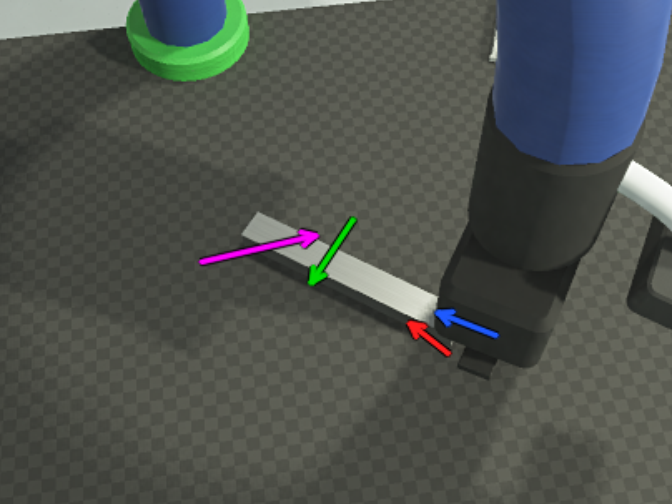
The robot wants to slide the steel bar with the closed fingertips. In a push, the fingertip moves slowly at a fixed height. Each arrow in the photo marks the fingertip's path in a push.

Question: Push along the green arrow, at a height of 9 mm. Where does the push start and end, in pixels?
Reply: From (353, 219) to (311, 282)

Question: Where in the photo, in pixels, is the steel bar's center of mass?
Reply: (351, 277)

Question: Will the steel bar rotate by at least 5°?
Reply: Yes
